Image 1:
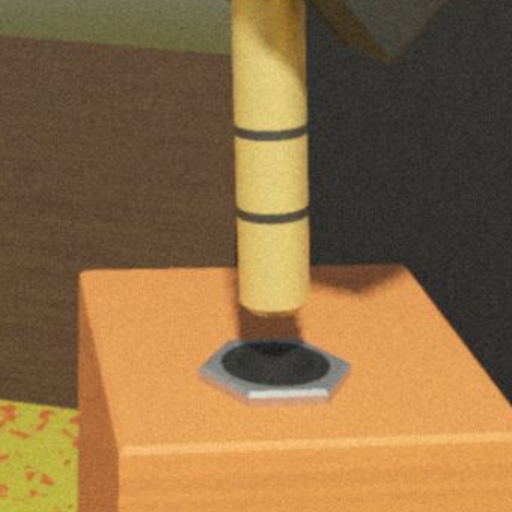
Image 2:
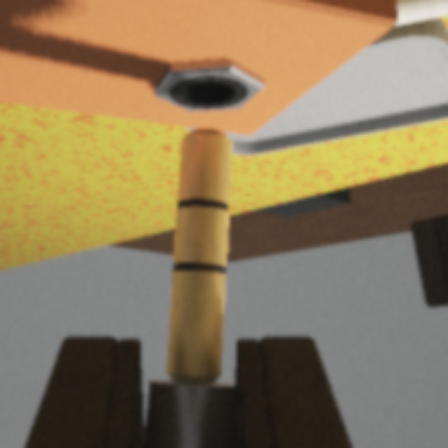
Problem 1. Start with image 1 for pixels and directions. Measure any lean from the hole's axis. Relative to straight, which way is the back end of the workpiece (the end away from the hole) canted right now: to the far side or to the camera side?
Far side

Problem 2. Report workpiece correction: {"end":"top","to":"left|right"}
{"end":"top","to":"right"}

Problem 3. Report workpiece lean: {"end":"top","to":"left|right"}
{"end":"top","to":"left"}

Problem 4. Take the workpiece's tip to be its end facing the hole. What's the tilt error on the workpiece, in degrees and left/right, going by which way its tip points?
4° right
